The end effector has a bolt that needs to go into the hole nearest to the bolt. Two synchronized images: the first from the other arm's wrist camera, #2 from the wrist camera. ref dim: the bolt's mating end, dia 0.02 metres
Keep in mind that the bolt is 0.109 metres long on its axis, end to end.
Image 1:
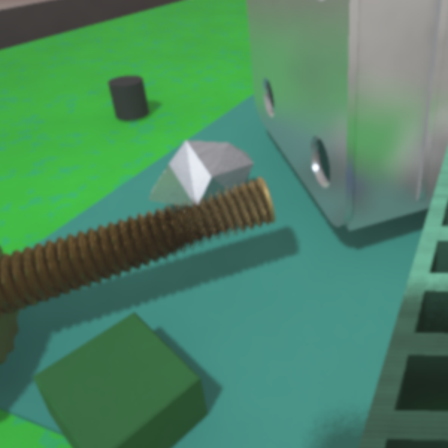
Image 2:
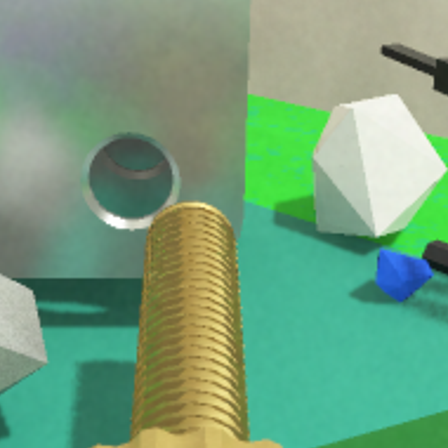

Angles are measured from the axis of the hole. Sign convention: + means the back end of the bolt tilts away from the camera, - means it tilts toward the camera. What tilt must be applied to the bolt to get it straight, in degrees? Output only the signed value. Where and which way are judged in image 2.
-6
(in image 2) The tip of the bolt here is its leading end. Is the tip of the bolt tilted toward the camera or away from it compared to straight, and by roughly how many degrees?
Toward the camera, 6°
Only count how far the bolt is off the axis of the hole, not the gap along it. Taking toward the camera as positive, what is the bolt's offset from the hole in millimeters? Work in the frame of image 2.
-2.2 mm
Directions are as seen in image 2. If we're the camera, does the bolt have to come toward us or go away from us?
toward us
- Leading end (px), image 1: [268, 199]
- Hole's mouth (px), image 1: [320, 161]
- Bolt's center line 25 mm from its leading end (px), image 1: [204, 219]
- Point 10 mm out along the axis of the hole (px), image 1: [298, 166]
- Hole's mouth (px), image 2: [130, 182]
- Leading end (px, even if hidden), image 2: [190, 240]
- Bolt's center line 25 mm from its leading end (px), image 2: [190, 301]
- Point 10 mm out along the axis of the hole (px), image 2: [128, 196]
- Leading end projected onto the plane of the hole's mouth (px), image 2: [190, 195]
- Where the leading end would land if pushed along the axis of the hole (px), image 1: [332, 184]
